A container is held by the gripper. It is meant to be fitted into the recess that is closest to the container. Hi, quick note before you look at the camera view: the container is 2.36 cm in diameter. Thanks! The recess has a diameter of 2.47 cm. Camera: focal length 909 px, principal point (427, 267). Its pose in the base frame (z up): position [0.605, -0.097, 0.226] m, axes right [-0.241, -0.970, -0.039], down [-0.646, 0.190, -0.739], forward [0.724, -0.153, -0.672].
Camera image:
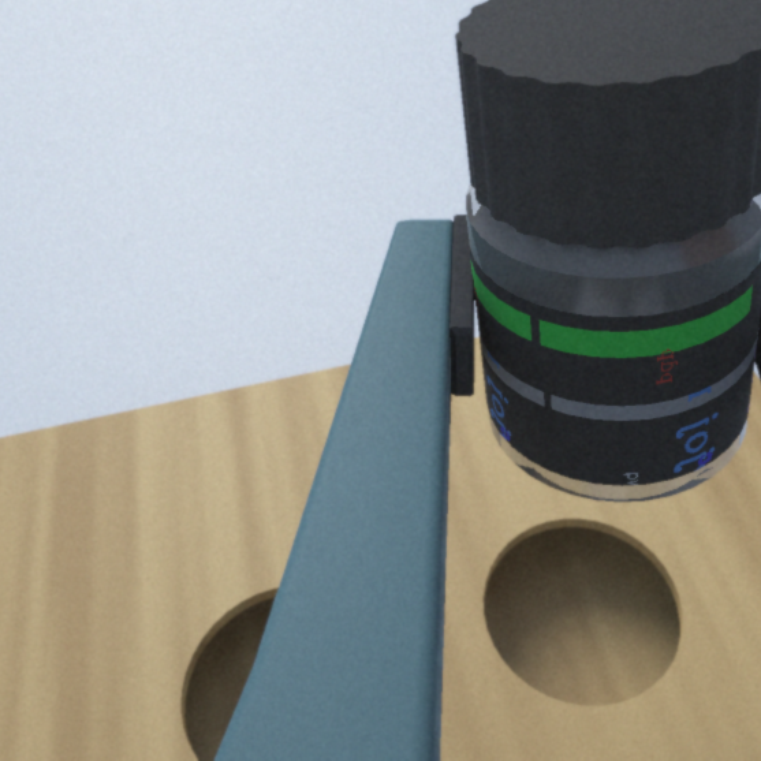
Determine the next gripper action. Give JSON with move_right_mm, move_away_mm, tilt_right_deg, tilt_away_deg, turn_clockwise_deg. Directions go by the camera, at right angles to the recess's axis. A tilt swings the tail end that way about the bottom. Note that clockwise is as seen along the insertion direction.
{"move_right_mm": -0.4, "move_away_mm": 1.9, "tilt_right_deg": 6, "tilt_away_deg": -6, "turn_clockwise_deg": 0}
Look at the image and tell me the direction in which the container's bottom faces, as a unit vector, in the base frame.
[-0.14, -0.05, -0.99]
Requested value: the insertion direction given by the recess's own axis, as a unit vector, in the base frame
[0.00, 0.00, -1.00]
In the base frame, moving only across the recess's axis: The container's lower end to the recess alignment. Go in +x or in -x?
+x
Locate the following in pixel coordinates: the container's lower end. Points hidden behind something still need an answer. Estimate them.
(614, 418)
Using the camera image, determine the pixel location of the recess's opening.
(581, 604)
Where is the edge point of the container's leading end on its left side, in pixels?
(512, 407)
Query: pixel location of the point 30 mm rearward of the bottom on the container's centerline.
(613, 132)
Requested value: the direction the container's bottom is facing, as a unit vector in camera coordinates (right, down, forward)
[0.12, 0.81, 0.57]
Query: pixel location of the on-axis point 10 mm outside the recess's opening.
(588, 563)
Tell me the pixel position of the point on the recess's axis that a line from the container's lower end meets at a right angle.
(612, 402)
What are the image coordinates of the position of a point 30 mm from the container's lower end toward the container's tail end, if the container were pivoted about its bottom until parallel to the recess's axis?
(655, 157)
